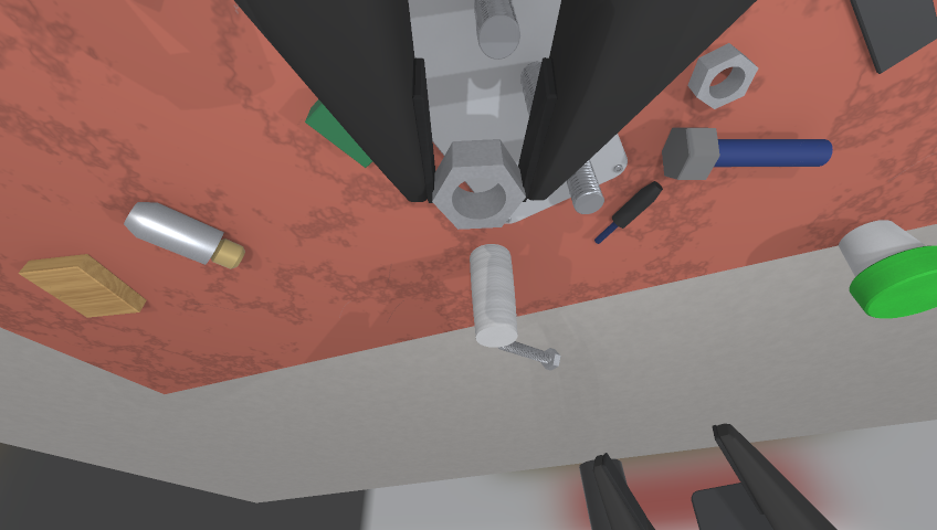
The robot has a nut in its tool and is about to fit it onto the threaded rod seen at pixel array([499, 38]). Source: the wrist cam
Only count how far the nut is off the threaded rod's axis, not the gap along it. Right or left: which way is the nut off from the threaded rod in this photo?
It's off to the left.
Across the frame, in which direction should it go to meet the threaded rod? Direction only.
right
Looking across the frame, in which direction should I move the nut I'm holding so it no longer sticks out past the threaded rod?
To the right.
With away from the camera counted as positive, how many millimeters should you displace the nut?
-16.8 mm
